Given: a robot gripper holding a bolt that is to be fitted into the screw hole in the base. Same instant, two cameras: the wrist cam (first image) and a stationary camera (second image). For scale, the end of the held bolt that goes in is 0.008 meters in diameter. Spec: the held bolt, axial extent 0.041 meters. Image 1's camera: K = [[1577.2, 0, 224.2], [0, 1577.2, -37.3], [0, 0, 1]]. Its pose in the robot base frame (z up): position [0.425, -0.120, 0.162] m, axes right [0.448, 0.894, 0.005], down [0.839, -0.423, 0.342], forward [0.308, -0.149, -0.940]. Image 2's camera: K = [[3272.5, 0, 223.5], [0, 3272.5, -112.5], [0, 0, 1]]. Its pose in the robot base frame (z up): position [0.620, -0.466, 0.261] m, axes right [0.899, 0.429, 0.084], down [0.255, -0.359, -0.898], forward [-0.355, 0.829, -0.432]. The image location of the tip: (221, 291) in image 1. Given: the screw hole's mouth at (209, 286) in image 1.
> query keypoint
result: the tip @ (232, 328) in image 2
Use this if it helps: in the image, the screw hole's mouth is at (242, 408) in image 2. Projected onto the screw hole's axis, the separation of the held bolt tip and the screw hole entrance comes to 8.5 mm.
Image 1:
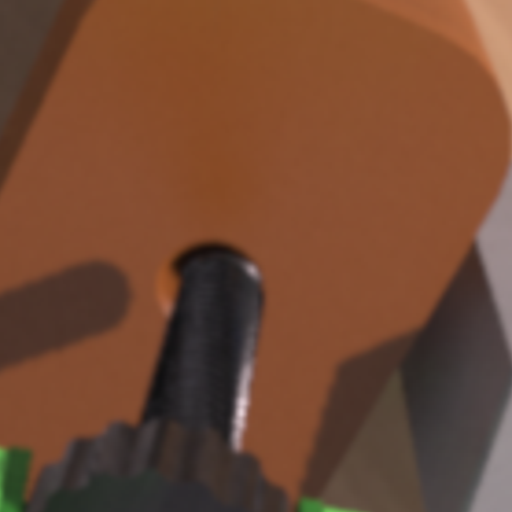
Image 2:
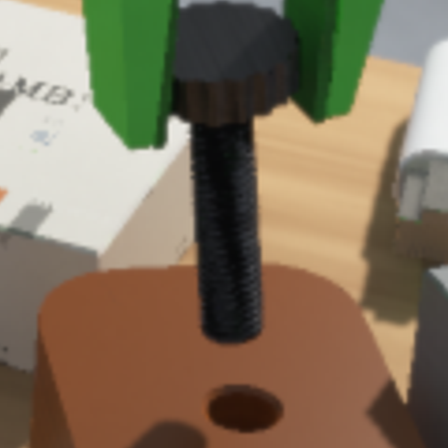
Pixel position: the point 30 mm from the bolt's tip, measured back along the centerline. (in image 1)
(172, 498)
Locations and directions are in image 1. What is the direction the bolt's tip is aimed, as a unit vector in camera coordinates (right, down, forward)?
[0.12, -0.29, 0.95]
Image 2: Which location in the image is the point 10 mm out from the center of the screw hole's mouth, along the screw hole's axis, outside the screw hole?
(249, 339)
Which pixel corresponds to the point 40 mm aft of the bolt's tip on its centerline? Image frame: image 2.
(217, 44)
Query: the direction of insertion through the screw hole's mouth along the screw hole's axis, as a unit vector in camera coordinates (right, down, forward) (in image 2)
[-0.08, 0.90, 0.43]
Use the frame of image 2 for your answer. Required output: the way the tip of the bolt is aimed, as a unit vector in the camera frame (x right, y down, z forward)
[0.04, 0.89, 0.46]
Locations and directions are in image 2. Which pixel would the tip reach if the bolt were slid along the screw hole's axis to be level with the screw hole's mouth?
(226, 386)
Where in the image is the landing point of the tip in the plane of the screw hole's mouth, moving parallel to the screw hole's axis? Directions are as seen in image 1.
(221, 243)
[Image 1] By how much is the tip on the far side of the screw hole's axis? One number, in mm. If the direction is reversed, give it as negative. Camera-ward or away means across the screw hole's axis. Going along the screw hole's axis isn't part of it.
-4.7
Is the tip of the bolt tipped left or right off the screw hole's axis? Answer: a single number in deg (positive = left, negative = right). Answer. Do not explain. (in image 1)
-7
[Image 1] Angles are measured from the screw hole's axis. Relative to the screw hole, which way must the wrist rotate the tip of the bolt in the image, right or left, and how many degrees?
Left, 7 degrees
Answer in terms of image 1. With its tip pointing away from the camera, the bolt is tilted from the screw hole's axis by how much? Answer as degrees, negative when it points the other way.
+3
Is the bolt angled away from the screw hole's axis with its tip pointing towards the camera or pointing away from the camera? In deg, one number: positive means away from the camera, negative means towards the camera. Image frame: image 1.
+3
